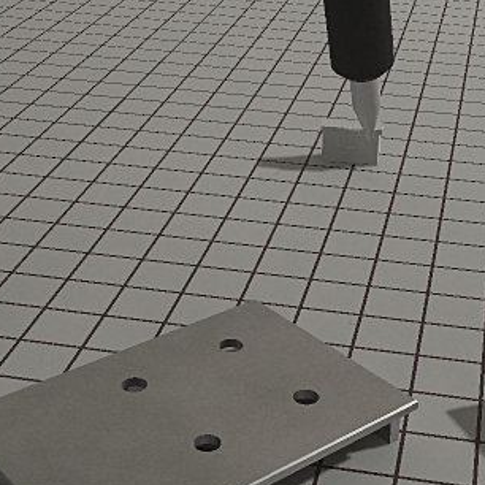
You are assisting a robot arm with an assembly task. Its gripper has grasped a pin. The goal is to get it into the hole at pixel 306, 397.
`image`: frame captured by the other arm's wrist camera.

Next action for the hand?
Swing the pin's back end 7° to the right and 15° further from the camera, pivoting on its bottom. Shift the pin 0.011 m to the left and 0.010 m further from the camera. Then guide it straight in.

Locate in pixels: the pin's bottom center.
(370, 139)

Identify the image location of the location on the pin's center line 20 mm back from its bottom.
(362, 57)

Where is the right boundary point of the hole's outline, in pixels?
(319, 397)

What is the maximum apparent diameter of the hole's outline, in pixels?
27

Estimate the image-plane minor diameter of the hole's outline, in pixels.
15

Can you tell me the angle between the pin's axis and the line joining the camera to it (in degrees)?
54

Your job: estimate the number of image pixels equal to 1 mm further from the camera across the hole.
2.5

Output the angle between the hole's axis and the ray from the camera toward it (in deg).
56

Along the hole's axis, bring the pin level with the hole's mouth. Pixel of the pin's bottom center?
(354, 425)

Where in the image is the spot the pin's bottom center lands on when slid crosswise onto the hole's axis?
(316, 120)

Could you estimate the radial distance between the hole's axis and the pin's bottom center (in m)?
0.015
